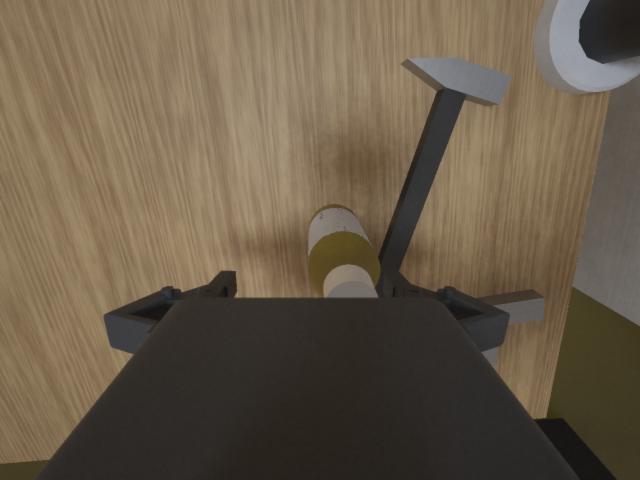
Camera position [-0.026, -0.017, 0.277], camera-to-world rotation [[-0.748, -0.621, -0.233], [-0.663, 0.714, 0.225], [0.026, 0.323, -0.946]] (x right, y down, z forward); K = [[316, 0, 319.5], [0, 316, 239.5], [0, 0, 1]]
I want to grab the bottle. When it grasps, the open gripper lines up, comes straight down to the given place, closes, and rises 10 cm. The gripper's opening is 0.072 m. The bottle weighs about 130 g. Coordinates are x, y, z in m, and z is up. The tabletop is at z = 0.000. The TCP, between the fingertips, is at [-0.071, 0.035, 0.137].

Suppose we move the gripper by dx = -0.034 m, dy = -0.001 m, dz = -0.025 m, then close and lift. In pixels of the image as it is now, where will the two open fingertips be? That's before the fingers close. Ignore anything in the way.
[294, 295] and [415, 295]

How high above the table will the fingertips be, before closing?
0.112 m

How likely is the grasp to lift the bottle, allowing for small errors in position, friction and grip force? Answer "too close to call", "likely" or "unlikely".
too close to call
